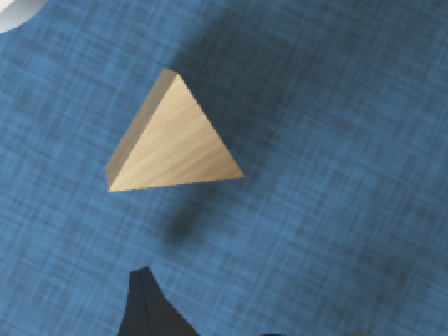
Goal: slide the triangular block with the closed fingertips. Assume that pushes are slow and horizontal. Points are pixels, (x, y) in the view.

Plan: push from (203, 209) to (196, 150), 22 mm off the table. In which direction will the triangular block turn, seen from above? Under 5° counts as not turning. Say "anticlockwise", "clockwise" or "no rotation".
anticlockwise
